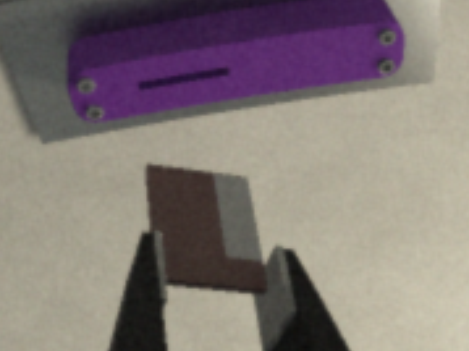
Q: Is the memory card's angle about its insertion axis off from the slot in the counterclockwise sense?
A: No.
